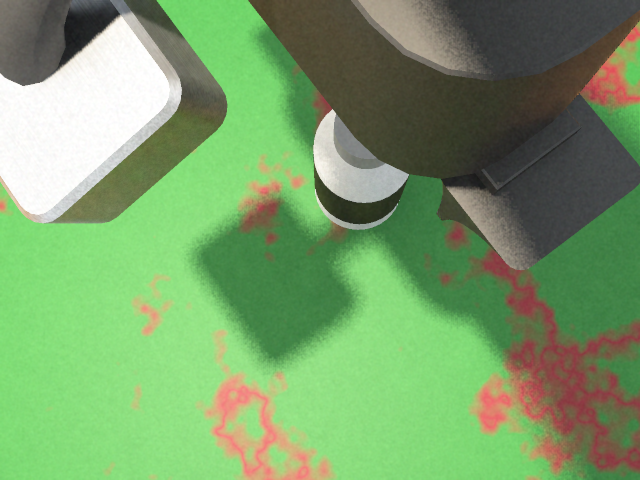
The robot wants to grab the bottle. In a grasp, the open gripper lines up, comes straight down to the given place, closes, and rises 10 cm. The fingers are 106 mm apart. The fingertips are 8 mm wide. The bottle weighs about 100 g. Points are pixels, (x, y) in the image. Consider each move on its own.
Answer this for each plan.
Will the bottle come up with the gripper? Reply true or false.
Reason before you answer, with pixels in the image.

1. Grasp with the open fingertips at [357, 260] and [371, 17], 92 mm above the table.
Way in: clear.
The fingers overlap it by 13 mm from their tips.
Width at the pads: 27 mm
Once gripped, the pads press on it head-on.
Weight: about 100 g
Center of mass: [361, 164], 1 mm horizontally from the middle of where it's gripped
The pads can hold that.
Answer: true

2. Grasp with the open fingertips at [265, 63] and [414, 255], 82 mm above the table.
Way in: clear.
The fingers overlap it by 24 mm from their tips.
They meet a corner or a slope.
That's too steep for friction to hold.
Answer: false
